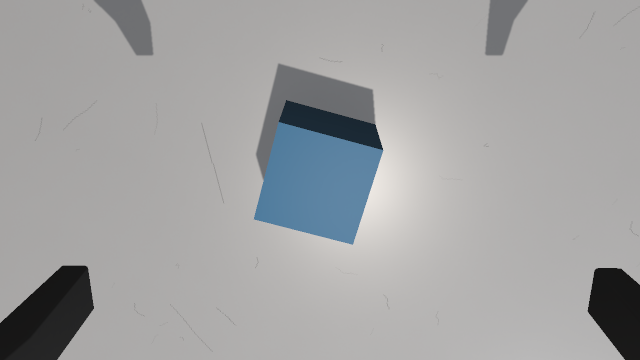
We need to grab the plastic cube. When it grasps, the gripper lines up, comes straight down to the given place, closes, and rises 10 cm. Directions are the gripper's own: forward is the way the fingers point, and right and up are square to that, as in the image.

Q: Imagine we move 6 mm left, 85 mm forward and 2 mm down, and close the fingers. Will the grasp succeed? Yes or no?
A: Yes
